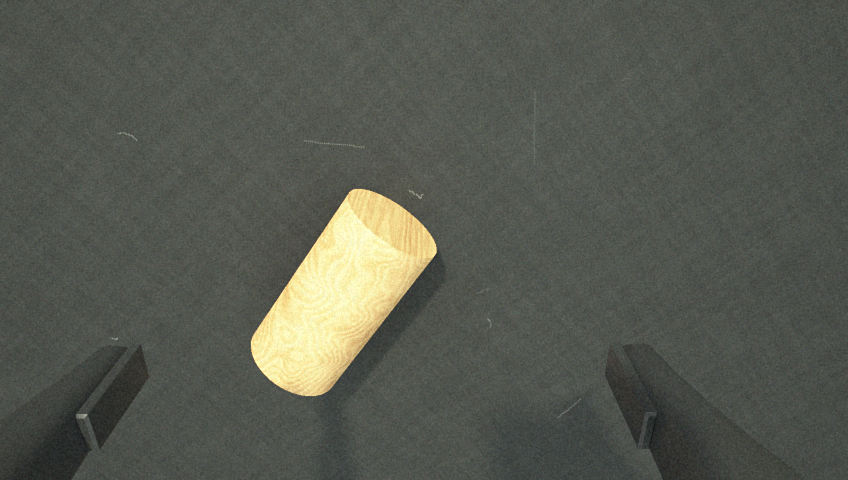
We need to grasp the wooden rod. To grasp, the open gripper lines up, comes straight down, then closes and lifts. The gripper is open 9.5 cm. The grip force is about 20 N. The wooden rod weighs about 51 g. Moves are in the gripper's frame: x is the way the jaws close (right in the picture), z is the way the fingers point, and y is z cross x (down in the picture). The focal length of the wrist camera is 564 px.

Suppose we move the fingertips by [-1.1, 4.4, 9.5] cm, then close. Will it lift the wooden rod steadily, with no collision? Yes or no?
Yes
